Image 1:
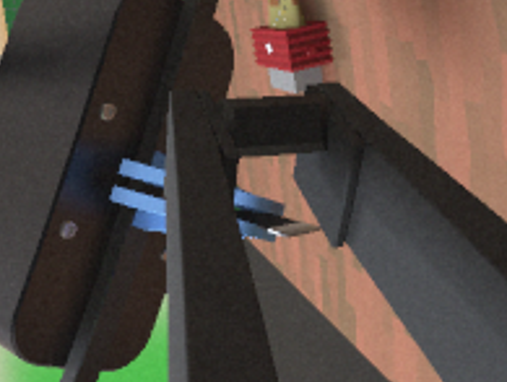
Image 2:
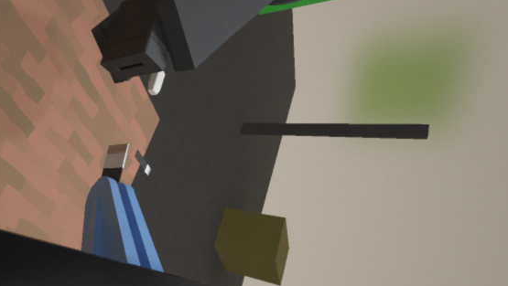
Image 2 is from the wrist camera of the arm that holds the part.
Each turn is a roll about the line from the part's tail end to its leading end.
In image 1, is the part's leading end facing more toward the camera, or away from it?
toward
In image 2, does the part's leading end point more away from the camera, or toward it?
away
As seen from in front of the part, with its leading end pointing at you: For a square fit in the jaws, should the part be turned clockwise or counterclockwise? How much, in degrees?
clockwise, 24°
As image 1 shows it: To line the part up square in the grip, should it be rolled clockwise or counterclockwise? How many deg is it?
clockwise, 24°
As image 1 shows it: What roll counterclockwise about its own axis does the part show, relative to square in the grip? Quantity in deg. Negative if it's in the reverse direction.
24
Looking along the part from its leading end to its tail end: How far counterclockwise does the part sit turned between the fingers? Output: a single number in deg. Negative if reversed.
24
